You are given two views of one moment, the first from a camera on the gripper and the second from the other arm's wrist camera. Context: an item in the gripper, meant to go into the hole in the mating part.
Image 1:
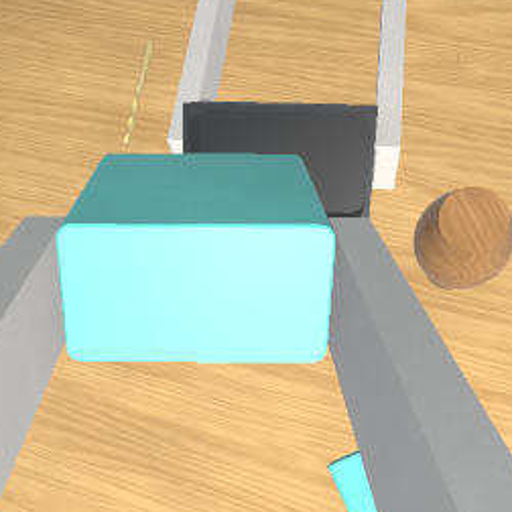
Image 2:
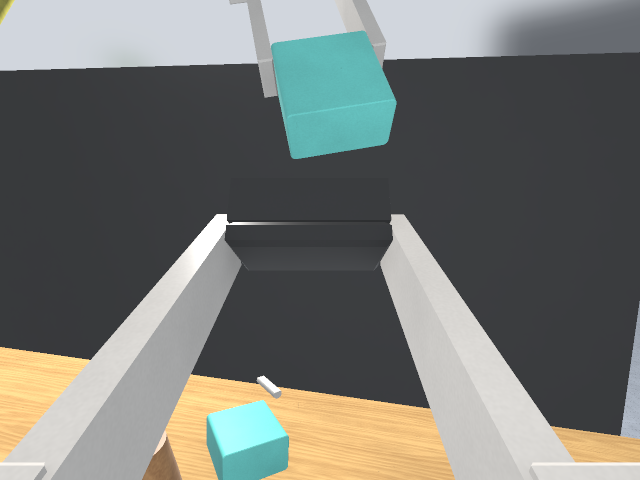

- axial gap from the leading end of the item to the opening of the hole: 35.9 mm
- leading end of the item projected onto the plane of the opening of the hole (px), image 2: (343, 206)
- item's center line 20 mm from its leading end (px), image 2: (331, 100)
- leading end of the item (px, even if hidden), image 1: (202, 208)
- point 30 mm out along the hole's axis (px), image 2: (311, 134)
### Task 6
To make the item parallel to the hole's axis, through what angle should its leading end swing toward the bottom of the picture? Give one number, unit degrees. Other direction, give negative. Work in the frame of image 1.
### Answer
+8
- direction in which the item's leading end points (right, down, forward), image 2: [0.20, 0.86, -0.46]
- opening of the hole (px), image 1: (275, 165)
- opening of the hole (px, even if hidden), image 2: (310, 199)
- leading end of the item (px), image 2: (341, 131)
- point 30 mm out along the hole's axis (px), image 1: (260, 180)
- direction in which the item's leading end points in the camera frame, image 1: [0.01, -0.41, 0.91]
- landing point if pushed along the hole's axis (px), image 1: (230, 186)
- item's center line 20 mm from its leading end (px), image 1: (200, 238)
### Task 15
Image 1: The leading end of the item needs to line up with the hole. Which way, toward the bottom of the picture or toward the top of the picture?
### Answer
up
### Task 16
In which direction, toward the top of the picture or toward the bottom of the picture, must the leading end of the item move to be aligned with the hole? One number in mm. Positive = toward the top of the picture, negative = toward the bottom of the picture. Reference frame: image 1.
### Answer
+6.0
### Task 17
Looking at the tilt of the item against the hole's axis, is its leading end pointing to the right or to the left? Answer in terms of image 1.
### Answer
left
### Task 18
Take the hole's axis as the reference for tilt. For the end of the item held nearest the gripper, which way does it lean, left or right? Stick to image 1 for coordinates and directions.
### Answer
right
